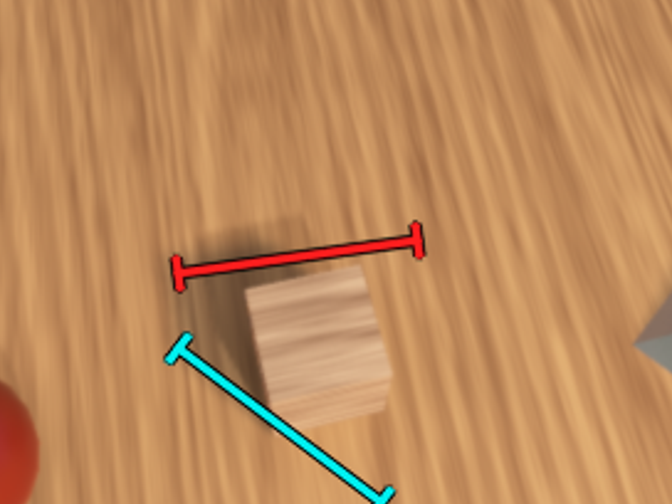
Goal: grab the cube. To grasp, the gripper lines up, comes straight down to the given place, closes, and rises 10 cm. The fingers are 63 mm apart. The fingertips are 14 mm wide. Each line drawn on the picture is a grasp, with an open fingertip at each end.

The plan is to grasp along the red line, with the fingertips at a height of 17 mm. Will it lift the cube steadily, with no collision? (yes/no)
no
